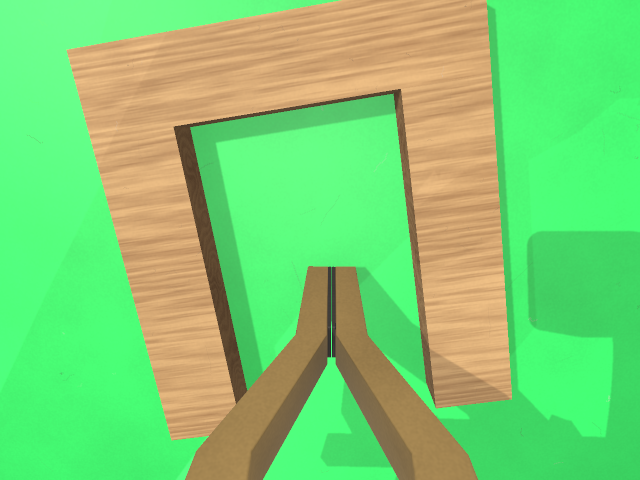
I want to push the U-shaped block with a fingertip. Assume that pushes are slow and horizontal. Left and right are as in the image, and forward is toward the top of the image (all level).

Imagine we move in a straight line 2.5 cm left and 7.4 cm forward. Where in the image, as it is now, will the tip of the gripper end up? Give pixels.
(244, 30)

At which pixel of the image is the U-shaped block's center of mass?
(303, 200)

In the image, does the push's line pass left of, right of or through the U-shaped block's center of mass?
Through it

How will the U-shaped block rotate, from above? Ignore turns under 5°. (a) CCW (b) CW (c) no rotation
c

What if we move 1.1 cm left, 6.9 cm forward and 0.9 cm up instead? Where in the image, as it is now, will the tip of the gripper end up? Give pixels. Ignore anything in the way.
(290, 43)
